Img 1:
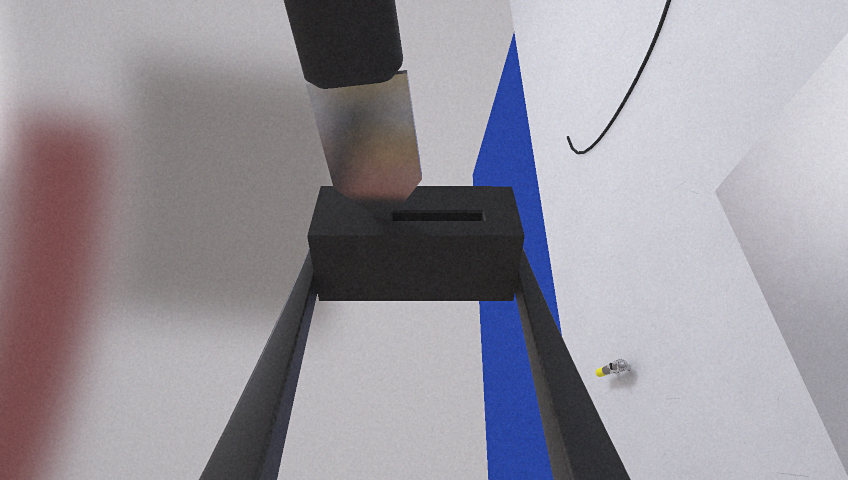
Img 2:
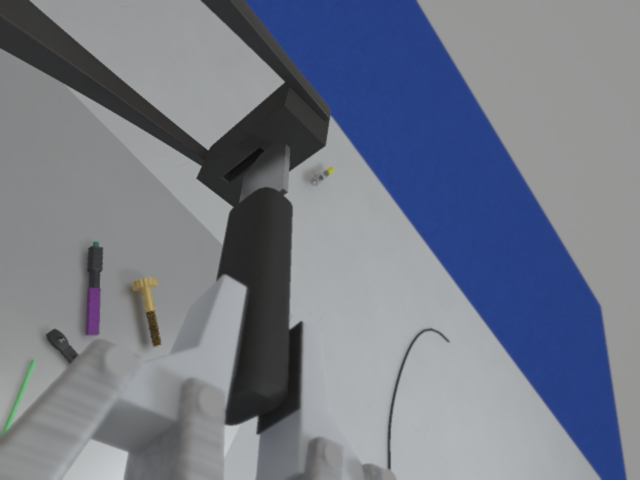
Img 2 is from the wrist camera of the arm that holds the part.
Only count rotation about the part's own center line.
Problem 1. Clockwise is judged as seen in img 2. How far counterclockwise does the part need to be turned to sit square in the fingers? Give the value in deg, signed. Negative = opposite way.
7.0
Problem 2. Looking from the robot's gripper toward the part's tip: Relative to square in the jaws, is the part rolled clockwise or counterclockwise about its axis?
Clockwise
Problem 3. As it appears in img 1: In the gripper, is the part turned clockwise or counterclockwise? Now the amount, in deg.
Clockwise, 7.0°
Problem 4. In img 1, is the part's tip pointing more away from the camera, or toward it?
Away
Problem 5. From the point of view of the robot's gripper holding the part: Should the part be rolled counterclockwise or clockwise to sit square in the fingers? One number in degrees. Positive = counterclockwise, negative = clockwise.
7.0
